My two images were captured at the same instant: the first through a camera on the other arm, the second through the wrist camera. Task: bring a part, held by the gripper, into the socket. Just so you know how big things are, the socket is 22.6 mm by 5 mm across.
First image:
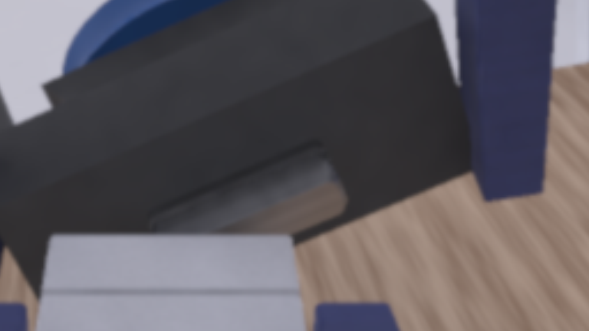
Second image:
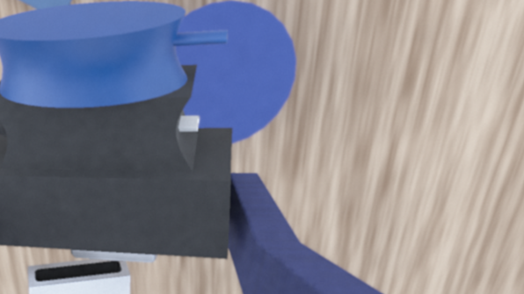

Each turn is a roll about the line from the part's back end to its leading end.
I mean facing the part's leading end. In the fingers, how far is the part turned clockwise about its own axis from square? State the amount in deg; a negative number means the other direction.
-12
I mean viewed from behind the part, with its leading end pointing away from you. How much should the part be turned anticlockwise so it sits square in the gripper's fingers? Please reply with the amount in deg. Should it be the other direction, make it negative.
12
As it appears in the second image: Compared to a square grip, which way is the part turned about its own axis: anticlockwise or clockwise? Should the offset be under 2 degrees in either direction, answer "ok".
clockwise
